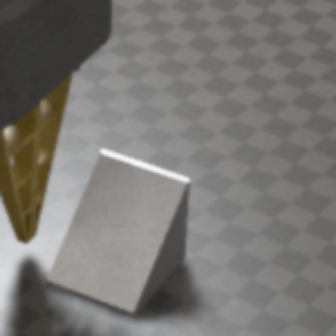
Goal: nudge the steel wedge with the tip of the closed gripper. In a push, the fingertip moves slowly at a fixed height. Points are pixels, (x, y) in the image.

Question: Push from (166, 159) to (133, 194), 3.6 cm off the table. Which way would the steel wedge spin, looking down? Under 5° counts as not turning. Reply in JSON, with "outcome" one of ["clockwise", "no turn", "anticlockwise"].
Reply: {"outcome": "no turn"}
